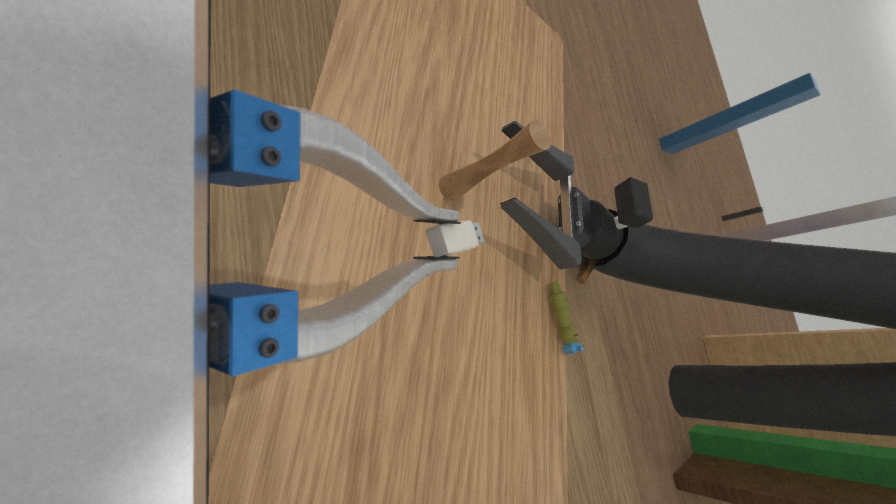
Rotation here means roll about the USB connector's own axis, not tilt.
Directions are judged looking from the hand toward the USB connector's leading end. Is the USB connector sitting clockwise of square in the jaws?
No
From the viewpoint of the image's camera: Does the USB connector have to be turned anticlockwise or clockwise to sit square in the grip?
Clockwise
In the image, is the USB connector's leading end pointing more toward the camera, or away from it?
Away
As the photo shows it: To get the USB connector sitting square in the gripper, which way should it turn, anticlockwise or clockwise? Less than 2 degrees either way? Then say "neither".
Clockwise
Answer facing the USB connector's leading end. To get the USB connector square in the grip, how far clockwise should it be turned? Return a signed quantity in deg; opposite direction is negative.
-18
